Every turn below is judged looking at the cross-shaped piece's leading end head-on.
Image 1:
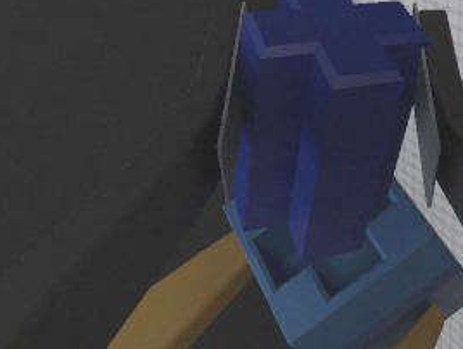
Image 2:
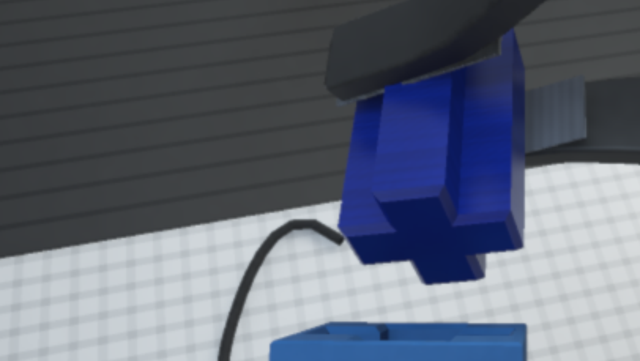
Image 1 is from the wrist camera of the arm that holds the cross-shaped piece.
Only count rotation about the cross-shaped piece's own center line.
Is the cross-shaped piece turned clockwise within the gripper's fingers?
yes
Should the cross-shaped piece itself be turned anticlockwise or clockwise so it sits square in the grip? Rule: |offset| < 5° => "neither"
anticlockwise
